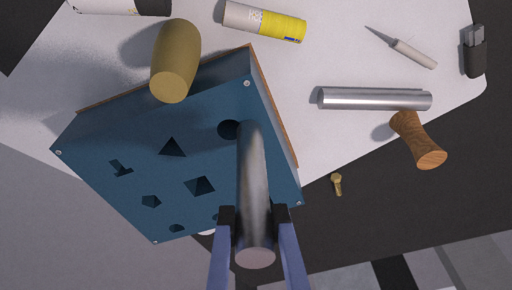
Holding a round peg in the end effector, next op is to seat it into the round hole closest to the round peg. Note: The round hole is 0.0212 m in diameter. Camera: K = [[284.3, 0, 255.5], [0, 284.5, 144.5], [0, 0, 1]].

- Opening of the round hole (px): (229, 130)
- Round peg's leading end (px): (249, 130)
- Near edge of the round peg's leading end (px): (249, 120)
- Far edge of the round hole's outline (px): (230, 140)
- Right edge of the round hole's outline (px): (242, 130)
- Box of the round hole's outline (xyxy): [216, 119, 242, 140]
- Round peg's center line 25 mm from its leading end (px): (250, 150)
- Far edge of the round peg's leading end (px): (249, 141)
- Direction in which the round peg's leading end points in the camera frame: [-0.04, -0.62, 0.78]
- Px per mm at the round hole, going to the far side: 1.0
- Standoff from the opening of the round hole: 1.0 mm
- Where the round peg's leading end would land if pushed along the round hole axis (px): (249, 130)
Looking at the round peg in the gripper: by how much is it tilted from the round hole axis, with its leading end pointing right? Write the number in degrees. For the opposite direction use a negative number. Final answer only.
0
